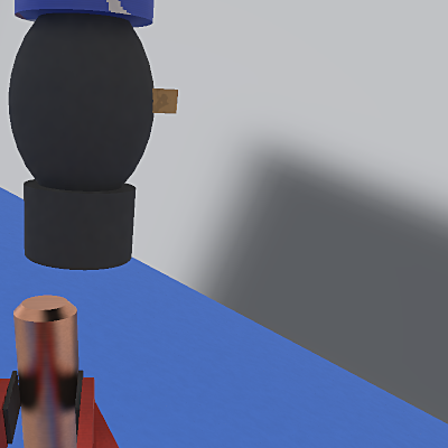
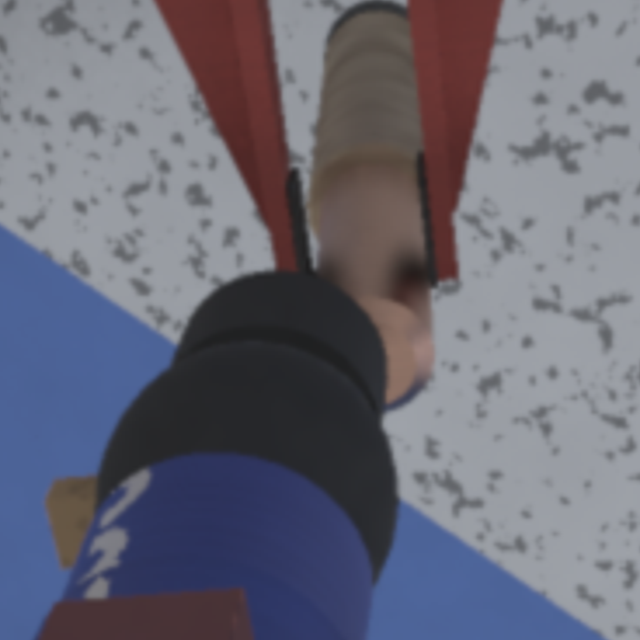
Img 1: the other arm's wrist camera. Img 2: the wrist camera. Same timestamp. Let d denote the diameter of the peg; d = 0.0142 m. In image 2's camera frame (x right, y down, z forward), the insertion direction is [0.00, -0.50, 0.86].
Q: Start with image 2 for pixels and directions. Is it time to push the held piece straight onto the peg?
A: Not yet. Swing the held piece's back end 3 degrees right, pivoting on its leading end. Shift the held piece 9.2 mm right and 4.3 mm farther from the camera. Then guide it straight on.
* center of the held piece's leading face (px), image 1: (78, 255)
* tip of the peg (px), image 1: (44, 302)
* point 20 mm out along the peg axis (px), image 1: (39, 211)
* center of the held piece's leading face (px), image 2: (283, 368)
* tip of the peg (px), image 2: (370, 364)
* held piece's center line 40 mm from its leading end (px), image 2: (231, 567)
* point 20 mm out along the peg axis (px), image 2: (368, 446)
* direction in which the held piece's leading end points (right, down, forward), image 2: [0.06, -0.50, 0.86]
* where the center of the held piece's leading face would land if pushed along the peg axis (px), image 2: (289, 322)
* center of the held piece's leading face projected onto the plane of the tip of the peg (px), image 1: (80, 311)
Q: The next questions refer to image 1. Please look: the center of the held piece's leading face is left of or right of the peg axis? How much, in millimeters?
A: right, 7.6 mm
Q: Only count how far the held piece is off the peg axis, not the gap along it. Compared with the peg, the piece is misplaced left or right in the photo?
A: Right
